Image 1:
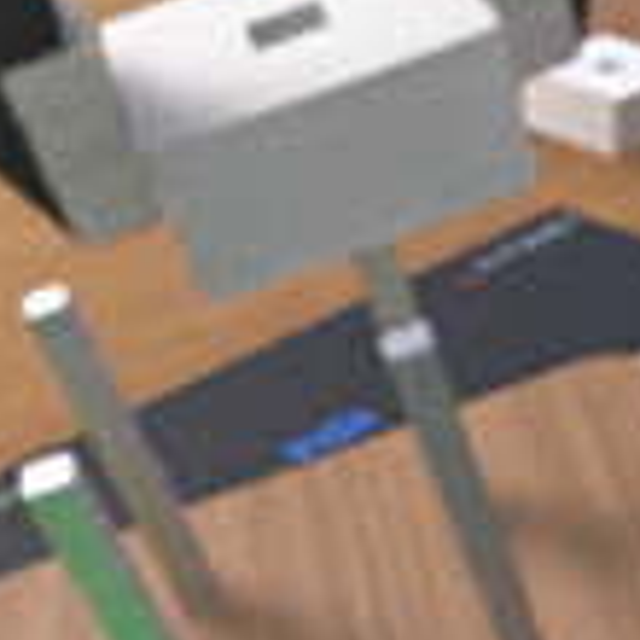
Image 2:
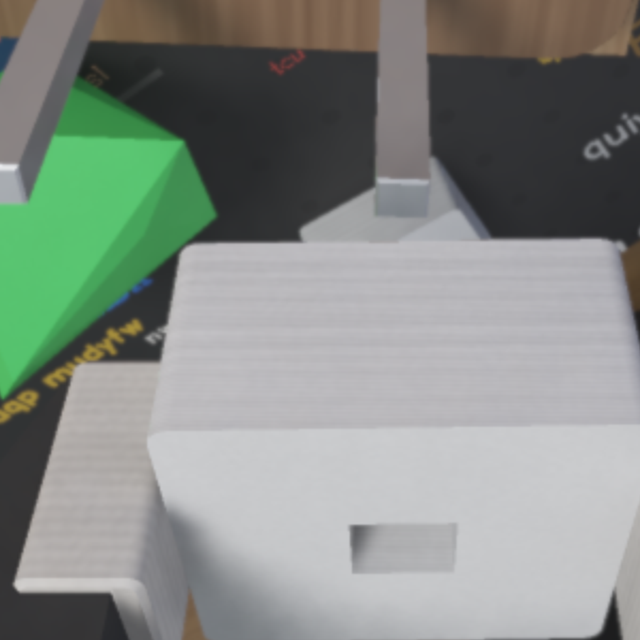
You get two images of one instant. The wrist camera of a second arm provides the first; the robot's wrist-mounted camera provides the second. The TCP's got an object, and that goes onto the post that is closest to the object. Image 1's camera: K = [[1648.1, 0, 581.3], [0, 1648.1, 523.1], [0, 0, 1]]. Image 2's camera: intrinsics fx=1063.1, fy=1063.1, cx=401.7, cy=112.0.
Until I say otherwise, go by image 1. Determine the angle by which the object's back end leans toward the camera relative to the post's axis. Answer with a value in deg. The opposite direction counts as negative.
2
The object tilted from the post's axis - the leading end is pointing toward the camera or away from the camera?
away
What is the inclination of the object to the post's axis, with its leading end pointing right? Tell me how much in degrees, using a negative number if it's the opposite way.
-1
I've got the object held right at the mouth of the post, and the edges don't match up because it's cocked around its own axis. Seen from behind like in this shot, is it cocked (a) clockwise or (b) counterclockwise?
b
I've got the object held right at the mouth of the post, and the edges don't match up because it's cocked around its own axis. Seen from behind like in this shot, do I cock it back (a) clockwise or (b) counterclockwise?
a
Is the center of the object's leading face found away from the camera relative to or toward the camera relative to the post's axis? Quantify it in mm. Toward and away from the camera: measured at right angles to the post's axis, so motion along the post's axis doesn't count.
away, 0.2 mm
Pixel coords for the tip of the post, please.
[406, 340]
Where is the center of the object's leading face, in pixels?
[341, 174]
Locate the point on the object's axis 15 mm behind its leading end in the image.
[297, 52]
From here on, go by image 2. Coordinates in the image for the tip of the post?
[402, 200]
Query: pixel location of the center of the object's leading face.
[400, 367]
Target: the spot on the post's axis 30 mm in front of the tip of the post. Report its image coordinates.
[401, 431]
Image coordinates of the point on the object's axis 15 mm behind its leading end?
[402, 514]
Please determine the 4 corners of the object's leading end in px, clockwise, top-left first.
[177, 241], [621, 236], [573, 465], [226, 470]
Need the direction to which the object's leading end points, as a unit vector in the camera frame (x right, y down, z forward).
[-0.02, -0.67, 0.74]
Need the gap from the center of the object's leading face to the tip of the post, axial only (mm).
23.0 mm
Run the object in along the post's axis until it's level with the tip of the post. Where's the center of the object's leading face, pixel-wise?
[400, 199]
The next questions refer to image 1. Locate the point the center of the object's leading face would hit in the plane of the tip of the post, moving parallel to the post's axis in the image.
[404, 340]
